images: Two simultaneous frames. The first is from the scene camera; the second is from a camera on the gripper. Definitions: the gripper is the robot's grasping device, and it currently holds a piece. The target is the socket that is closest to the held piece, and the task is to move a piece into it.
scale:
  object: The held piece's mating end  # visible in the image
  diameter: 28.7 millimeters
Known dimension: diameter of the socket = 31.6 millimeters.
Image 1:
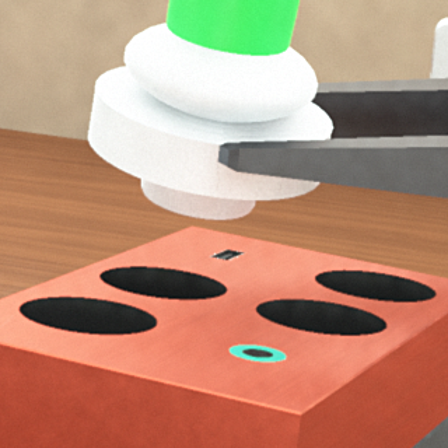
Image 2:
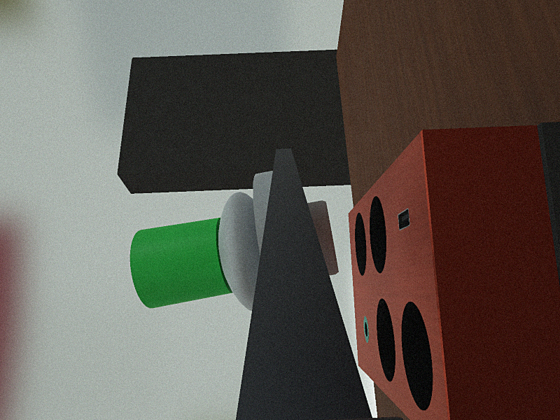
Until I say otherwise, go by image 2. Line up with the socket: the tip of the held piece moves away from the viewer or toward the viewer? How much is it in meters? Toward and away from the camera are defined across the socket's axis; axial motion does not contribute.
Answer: 0.0123 m away

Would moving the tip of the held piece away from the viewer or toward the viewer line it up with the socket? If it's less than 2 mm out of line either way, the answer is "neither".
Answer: away

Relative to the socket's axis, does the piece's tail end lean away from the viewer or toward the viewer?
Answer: away

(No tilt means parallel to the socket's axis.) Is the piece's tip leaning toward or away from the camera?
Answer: It's leaning toward the camera.

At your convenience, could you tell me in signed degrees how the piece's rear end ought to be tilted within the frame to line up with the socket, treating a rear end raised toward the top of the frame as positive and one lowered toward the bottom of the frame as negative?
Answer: +7.6°
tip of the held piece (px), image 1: (197,197)
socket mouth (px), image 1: (163,282)
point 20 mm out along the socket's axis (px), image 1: (172,202)
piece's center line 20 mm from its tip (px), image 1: (211,121)
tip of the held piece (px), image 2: (332,236)
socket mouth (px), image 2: (377,234)
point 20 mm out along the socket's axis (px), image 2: (328,236)
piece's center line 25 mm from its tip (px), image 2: (268,247)
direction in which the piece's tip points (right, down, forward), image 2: [0.98, -0.18, -0.10]
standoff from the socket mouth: 0.0198 m
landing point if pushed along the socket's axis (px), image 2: (384,234)
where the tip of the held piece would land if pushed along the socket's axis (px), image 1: (188,275)
